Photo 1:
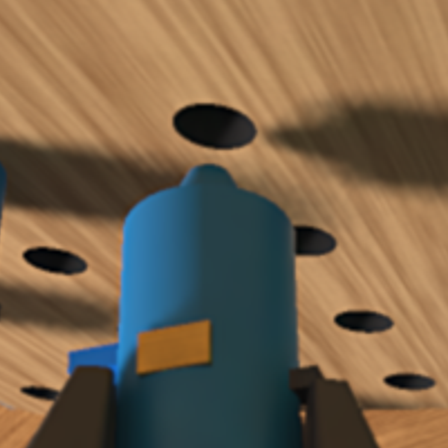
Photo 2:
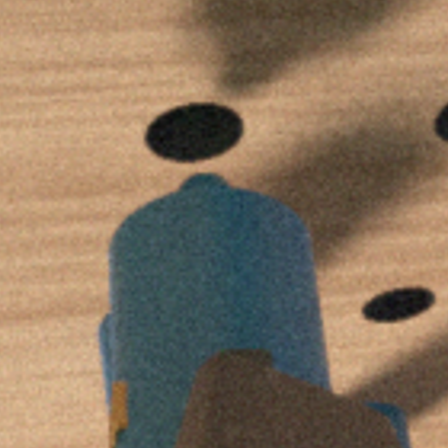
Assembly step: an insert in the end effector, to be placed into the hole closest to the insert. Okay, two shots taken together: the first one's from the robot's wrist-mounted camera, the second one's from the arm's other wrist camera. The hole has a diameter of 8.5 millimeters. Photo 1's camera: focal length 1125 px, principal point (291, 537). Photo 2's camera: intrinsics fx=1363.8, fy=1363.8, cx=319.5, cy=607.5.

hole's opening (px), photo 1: (214, 127)
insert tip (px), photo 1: (209, 177)
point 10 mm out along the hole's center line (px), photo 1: (203, 220)
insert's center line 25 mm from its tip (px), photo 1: (209, 407)
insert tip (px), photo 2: (204, 190)
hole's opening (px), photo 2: (194, 133)
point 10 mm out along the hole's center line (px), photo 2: (212, 239)
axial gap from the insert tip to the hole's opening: 5 mm
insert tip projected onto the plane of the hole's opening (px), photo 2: (194, 133)
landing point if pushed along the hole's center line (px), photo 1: (215, 127)
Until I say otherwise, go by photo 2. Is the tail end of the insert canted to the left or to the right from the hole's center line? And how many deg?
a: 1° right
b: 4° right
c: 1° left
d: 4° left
d
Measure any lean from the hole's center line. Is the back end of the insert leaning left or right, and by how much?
Left, 4°
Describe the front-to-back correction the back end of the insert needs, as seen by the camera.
Leaning away from the camera
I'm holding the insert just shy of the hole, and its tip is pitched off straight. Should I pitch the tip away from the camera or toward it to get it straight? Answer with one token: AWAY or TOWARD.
TOWARD
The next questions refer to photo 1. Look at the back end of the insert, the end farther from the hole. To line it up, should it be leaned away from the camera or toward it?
Away
